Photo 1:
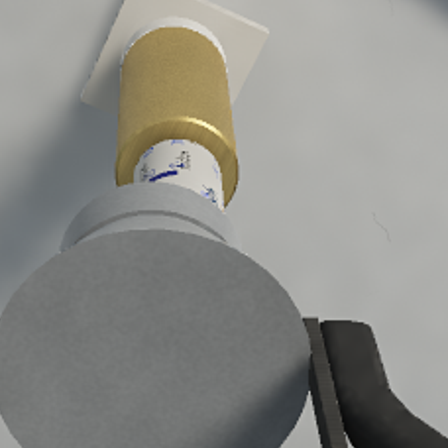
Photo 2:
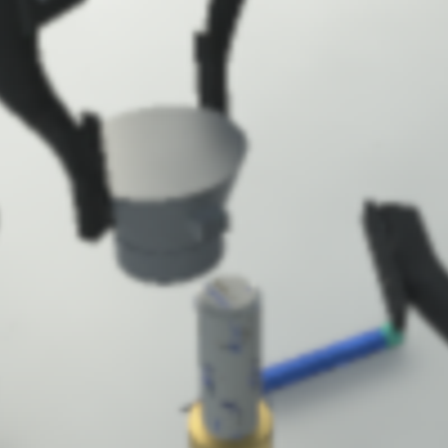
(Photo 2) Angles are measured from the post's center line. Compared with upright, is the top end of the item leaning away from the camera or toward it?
away
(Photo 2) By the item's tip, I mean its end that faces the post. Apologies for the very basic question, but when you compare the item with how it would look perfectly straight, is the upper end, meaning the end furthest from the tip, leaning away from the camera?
Yes
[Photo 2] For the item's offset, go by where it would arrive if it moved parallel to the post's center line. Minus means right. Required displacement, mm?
-15.3 mm
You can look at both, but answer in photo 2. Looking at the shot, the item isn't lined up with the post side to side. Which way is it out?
Left
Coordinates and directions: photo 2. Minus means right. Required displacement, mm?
-15.3 mm
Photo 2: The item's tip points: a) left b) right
b
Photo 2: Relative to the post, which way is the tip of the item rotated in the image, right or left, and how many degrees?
Right, 2.1 degrees
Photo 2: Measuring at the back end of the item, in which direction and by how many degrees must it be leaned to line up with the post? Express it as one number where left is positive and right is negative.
-2.1°
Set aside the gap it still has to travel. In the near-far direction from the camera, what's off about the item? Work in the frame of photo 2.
It's too far from the camera.
